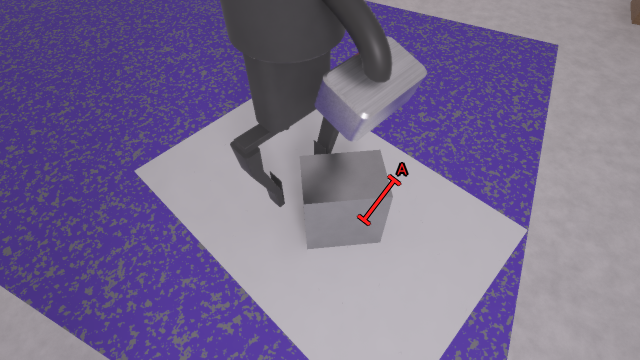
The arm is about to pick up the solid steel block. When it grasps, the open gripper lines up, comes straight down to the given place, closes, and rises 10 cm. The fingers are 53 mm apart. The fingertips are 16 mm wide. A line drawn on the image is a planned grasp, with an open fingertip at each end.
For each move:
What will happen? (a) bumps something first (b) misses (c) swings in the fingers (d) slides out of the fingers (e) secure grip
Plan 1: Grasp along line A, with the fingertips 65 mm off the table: d
